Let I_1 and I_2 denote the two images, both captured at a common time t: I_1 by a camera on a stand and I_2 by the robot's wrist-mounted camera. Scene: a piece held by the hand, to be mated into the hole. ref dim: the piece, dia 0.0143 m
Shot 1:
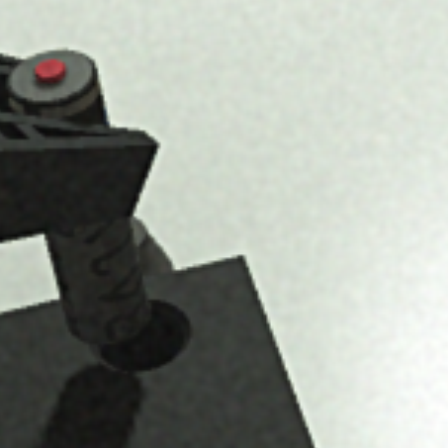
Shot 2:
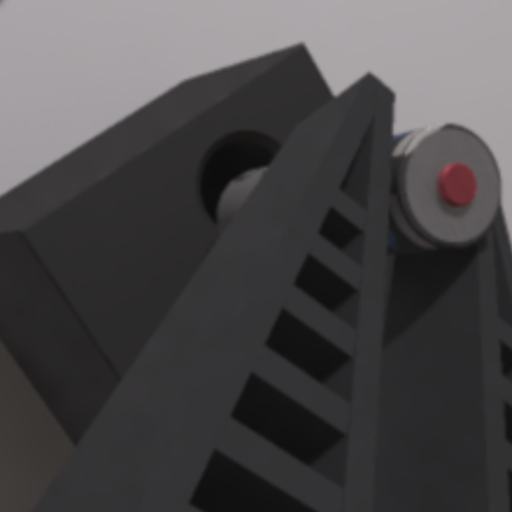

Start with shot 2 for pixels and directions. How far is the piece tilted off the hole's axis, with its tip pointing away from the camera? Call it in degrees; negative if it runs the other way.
3
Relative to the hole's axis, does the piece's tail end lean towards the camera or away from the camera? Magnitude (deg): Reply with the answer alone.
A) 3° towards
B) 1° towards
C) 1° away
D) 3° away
A
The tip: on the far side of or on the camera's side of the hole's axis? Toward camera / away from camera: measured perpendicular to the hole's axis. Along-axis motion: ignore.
Camera's side
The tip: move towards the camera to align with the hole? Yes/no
No
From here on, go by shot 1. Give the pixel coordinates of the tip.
[109, 317]
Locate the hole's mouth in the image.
[139, 335]
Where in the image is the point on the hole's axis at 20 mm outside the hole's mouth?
[123, 249]
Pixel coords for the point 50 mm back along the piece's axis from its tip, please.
[51, 75]
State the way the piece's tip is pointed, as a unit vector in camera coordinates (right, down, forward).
[0.10, 0.67, 0.73]
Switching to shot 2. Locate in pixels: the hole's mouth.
[248, 186]
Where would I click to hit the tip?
[261, 218]
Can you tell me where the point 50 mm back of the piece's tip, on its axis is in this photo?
[453, 185]
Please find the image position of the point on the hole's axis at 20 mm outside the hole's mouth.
[315, 177]
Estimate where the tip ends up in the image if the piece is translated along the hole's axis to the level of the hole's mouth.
[235, 220]
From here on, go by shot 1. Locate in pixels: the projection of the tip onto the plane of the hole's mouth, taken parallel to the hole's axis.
[116, 353]
